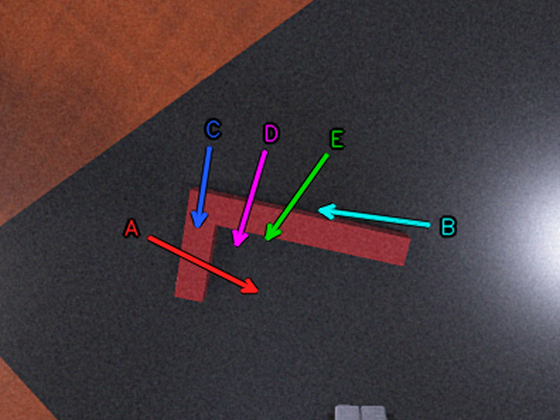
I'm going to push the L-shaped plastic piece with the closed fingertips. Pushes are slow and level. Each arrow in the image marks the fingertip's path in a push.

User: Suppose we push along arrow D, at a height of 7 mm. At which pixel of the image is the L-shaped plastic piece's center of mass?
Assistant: (271, 235)

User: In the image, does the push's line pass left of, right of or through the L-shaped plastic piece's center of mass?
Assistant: Left of it

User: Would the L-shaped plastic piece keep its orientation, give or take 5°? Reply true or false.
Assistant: false
